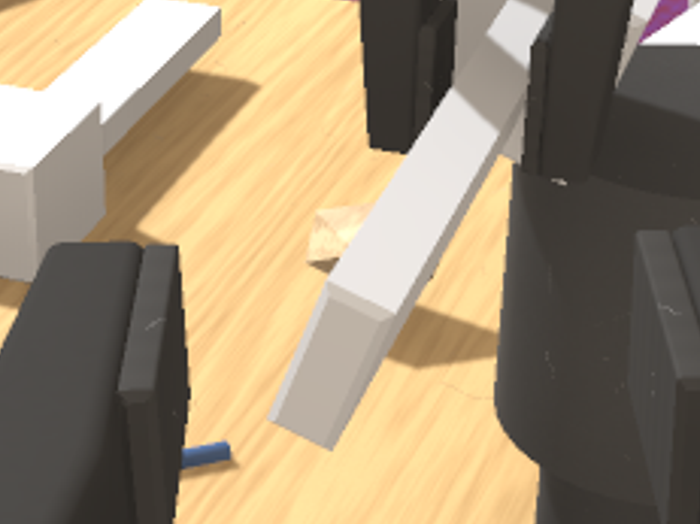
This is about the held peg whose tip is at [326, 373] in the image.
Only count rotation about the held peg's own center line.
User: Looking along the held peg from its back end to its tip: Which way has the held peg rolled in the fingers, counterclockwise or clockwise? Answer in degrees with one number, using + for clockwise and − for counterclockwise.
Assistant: -19
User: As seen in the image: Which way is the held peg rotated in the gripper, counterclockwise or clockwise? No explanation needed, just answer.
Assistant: Clockwise
